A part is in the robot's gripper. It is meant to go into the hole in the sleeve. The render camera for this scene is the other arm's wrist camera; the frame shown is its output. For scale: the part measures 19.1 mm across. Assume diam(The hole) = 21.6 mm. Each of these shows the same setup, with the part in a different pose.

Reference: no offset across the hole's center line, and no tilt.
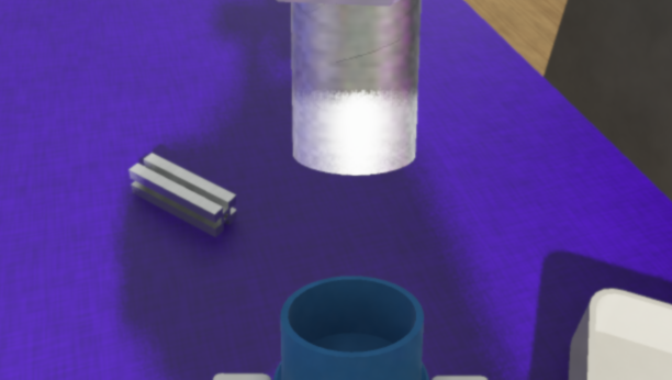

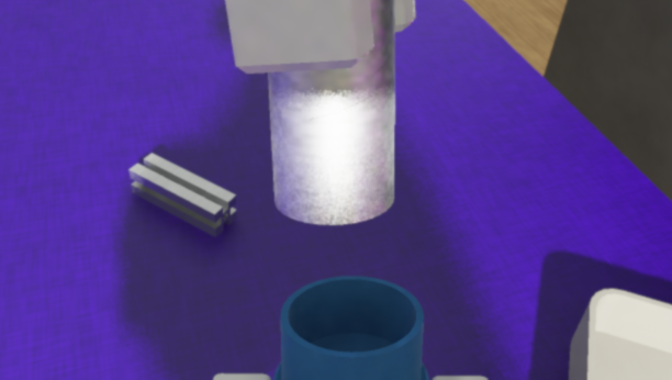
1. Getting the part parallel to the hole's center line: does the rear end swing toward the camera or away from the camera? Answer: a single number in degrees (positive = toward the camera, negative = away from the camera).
-1
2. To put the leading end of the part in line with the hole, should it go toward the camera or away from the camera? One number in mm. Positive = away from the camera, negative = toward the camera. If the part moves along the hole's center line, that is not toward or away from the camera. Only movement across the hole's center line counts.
-1
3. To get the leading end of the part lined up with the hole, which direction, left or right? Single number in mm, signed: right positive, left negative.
+3
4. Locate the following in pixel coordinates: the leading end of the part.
[334, 197]
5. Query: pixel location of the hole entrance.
[352, 312]

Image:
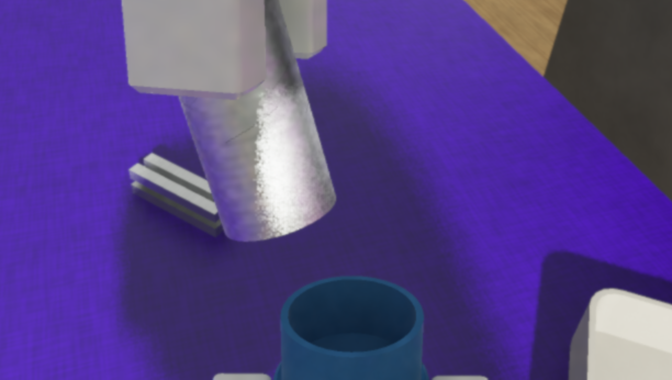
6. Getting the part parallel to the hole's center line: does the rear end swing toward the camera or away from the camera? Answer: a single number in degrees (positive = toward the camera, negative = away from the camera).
+3
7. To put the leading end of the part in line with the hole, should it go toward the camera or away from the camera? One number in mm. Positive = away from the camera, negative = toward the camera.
-4
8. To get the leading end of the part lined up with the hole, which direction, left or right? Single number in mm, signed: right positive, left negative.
+12
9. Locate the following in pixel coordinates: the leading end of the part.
[280, 213]
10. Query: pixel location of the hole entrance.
[352, 312]

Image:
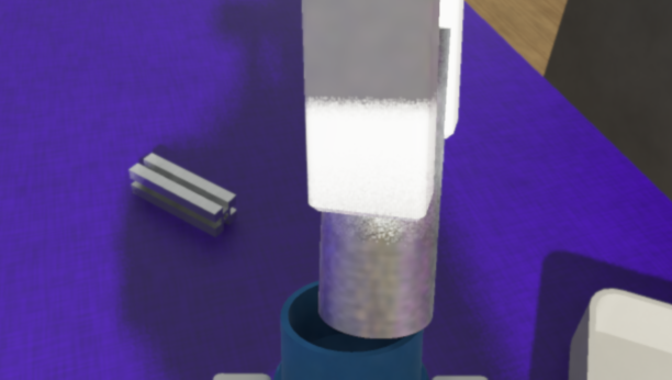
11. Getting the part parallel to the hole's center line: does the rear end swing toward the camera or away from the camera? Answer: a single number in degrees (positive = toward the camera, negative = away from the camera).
+6
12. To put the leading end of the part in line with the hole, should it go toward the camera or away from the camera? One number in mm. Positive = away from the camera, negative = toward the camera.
+1
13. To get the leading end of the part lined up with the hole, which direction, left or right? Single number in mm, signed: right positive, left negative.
-4
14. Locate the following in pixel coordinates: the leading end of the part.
[375, 309]
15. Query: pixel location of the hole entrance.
[352, 312]

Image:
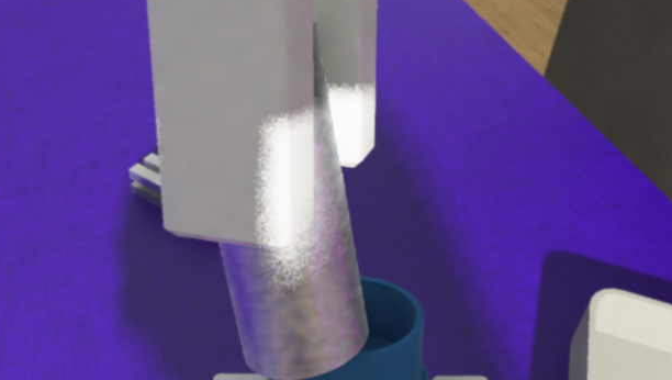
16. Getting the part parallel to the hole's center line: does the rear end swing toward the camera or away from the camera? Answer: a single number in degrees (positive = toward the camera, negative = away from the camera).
+2
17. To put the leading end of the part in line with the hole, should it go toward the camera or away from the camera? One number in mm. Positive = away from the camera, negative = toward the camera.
+10
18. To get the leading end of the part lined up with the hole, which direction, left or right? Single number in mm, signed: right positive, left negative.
+7
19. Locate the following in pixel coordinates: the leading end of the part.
[306, 339]
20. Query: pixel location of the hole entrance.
[352, 312]

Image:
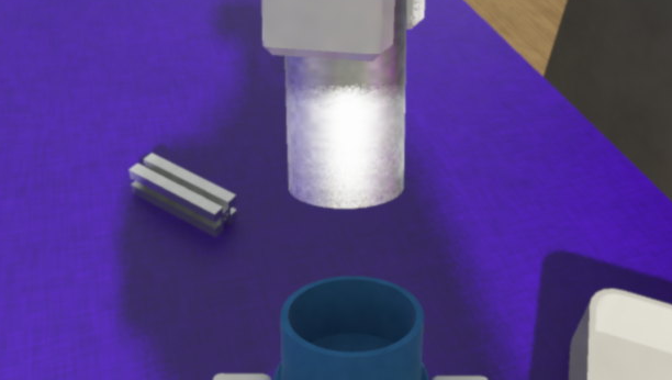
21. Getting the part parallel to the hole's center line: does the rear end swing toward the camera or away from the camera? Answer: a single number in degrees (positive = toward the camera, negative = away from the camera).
+1
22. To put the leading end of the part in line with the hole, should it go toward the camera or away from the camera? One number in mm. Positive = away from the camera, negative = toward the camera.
-5
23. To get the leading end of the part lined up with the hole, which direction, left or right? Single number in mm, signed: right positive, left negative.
+1
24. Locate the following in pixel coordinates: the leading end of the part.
[346, 185]
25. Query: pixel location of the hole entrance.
[352, 312]

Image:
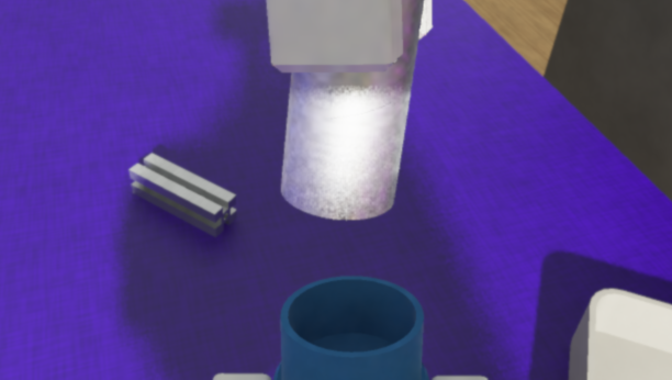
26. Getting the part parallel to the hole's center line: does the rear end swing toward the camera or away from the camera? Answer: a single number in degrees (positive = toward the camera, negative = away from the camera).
-3
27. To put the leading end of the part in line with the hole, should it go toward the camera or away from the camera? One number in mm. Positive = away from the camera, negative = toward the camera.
-5
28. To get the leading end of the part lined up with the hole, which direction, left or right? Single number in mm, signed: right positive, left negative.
+3
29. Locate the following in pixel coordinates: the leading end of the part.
[337, 192]
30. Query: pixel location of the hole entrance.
[352, 312]
